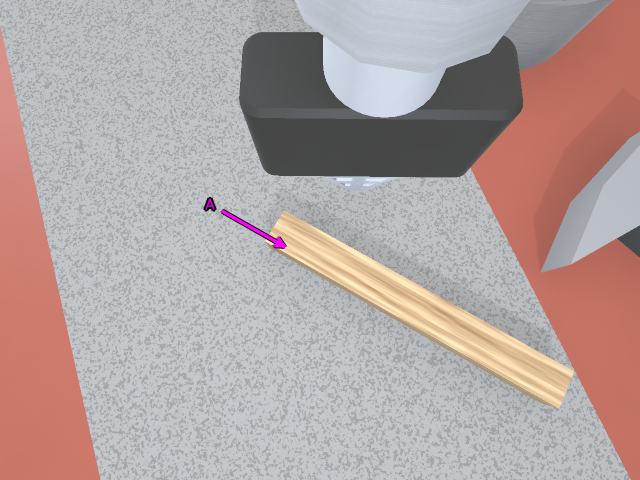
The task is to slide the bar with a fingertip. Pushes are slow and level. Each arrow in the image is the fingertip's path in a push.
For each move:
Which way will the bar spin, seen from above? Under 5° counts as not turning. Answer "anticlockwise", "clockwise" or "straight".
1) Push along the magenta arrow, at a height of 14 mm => straight
